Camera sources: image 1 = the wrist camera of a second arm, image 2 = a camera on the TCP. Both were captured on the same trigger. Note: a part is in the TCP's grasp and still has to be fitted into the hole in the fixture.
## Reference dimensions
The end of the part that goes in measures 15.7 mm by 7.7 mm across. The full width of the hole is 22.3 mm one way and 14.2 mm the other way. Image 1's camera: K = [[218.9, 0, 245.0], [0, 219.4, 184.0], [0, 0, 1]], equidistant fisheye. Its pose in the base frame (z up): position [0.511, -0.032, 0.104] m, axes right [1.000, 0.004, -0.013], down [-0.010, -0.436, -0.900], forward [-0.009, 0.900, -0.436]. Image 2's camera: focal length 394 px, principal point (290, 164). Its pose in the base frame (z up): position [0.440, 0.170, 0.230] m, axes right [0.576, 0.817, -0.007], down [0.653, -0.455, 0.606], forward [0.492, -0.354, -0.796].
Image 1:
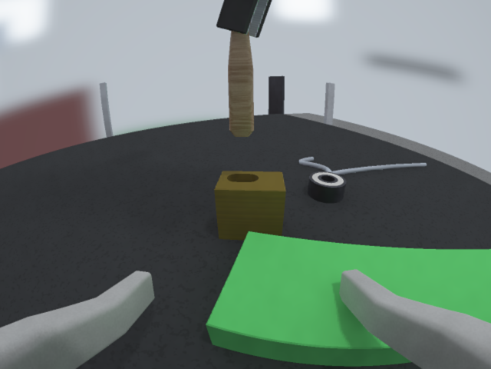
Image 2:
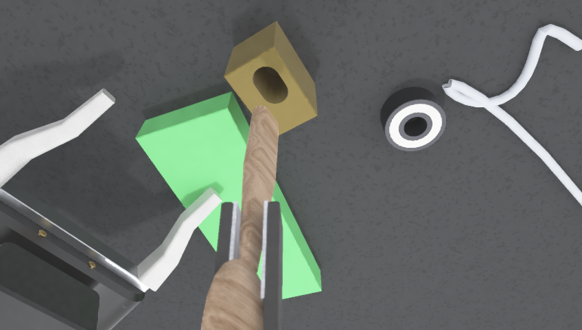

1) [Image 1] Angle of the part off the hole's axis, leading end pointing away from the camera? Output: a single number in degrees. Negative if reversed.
0
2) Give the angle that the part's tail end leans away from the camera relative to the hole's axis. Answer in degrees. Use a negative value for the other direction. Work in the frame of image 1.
0
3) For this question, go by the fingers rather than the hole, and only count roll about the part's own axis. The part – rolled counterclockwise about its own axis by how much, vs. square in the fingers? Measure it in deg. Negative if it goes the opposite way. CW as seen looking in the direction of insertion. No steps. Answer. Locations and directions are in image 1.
29
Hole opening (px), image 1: (242, 177)
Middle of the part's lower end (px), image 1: (241, 136)
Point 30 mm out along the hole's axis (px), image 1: (241, 135)
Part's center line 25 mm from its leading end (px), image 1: (241, 97)
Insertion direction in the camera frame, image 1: [0.01, 0.90, 0.44]
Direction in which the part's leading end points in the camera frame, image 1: [0.02, 0.90, 0.44]
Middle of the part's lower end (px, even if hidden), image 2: (266, 115)
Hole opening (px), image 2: (270, 85)
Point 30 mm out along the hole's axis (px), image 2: (267, 114)
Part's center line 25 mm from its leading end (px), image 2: (262, 145)
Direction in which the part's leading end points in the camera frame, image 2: [0.01, -0.60, 0.80]
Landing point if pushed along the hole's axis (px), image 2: (269, 86)
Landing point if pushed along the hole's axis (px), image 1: (242, 178)
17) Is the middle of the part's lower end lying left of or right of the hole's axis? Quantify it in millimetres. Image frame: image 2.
0 mm
